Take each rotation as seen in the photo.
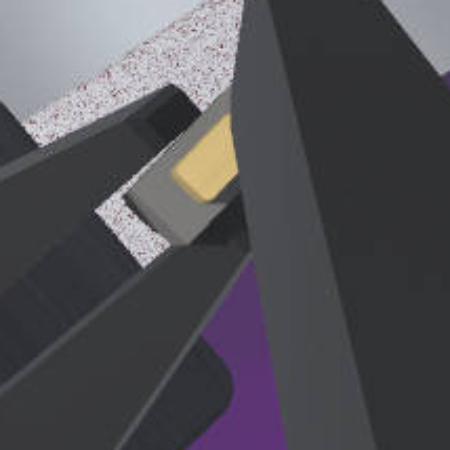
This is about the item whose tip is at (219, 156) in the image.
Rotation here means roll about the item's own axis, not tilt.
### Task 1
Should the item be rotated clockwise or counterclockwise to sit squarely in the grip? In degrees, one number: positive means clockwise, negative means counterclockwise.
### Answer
4
